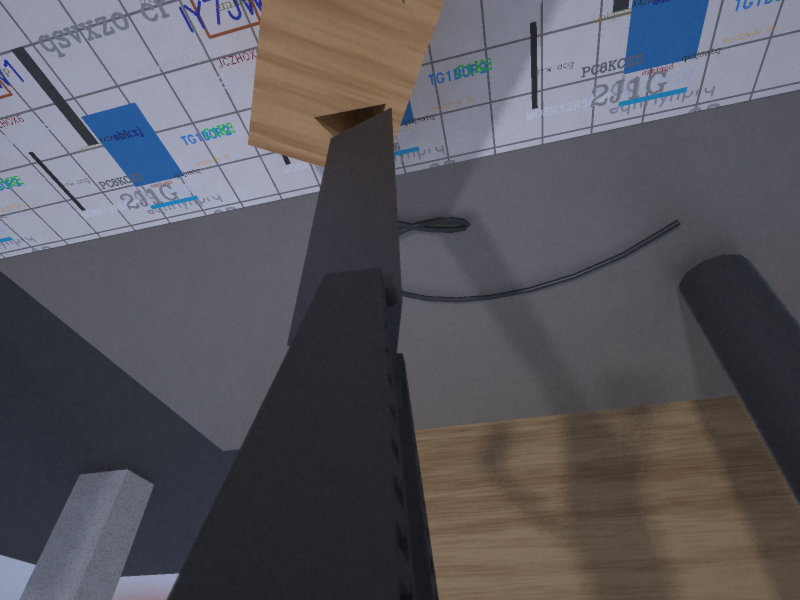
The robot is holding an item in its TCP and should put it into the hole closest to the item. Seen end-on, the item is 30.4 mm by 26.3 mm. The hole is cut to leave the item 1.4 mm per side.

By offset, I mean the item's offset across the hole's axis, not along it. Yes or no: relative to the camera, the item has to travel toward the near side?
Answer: No
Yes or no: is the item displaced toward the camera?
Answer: Yes
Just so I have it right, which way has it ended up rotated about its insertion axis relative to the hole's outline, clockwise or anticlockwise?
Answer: Anticlockwise
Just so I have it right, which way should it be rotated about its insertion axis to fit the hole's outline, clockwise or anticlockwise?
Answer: Clockwise
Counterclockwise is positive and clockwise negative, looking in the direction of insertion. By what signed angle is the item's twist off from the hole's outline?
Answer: +15°
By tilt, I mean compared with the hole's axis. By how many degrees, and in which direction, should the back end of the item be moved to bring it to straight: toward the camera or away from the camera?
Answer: 6°, away from the camera
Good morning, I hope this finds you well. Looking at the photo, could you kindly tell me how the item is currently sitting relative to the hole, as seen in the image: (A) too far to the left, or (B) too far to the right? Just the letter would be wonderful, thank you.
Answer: B
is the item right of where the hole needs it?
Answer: yes
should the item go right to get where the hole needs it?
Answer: no
